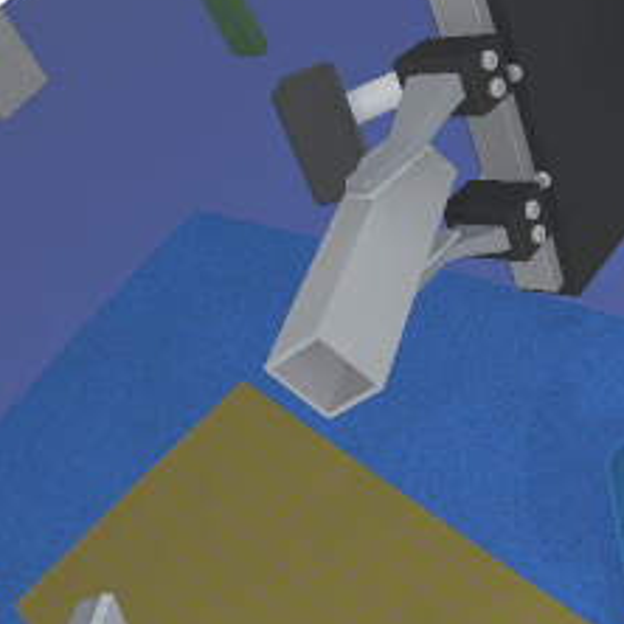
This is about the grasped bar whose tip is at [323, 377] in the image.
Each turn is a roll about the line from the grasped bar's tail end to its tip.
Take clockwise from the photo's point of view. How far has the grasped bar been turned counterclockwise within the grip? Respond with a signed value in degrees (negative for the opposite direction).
27
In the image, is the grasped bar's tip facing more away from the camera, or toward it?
Toward
